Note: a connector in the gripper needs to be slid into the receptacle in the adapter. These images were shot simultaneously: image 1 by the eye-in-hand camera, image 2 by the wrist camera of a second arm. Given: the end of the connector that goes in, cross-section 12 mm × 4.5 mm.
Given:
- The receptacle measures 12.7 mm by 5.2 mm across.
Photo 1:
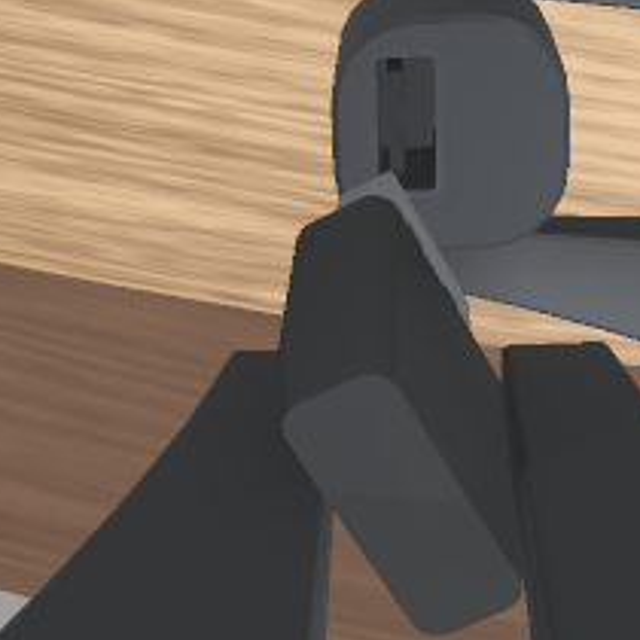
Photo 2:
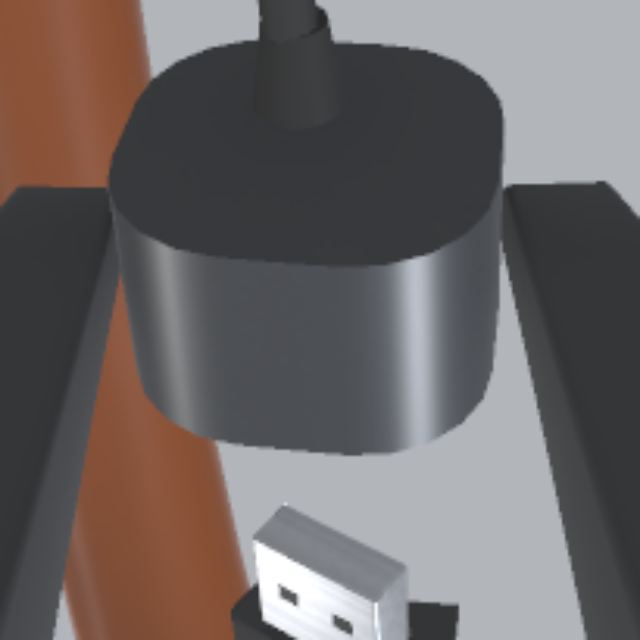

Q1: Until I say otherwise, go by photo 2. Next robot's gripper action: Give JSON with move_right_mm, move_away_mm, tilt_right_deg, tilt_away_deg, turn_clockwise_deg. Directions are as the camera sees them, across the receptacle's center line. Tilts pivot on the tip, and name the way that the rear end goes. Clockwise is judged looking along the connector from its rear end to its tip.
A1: {"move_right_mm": -0.1, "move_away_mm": -0.2, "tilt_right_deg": 0, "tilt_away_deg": 0, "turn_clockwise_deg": 27}
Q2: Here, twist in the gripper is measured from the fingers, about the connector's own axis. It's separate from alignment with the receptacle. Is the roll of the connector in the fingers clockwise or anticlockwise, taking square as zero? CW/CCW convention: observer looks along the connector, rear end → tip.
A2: Anticlockwise
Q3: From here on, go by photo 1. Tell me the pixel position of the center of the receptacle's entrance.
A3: (406, 124)
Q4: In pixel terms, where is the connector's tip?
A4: (403, 250)
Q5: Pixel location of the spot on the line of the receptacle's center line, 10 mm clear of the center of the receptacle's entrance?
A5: (406, 162)
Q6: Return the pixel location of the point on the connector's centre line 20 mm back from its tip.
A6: (404, 379)
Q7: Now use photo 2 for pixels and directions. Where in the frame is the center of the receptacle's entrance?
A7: (310, 292)
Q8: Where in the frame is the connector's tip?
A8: (328, 550)
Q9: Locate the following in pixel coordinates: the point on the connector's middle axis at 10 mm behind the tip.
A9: (333, 621)
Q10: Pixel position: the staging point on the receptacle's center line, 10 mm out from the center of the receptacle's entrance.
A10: (317, 393)
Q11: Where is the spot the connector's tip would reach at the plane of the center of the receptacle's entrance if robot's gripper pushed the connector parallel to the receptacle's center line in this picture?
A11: (311, 290)
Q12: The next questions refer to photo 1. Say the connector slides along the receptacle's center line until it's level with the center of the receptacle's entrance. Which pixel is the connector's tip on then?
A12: (403, 125)
